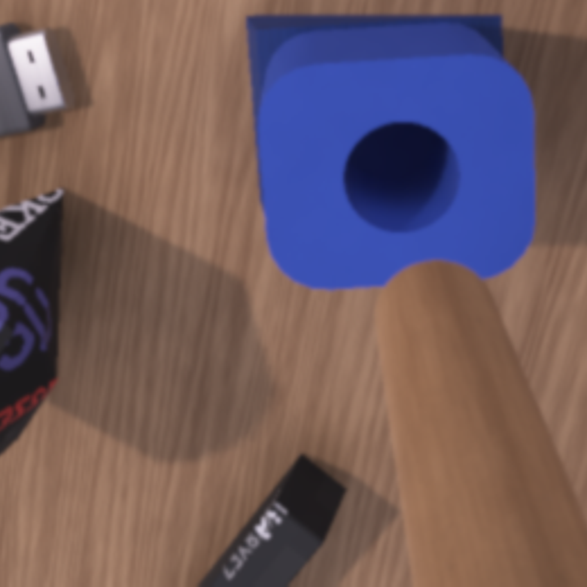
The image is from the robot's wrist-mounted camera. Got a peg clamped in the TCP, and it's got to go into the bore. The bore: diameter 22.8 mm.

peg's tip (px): (435, 316)
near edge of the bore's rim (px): (386, 123)
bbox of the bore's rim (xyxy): [343, 121, 459, 232]
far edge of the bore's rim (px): (416, 230)
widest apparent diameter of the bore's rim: 117 px
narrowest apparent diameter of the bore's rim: 110 px
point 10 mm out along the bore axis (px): (407, 196)
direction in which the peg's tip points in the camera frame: [-0.02, -0.20, 0.98]
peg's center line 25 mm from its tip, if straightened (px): (462, 414)
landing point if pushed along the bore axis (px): (404, 206)

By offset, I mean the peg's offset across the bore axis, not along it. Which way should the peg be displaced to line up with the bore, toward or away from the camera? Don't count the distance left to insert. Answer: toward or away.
toward

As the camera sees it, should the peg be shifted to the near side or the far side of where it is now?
the near side
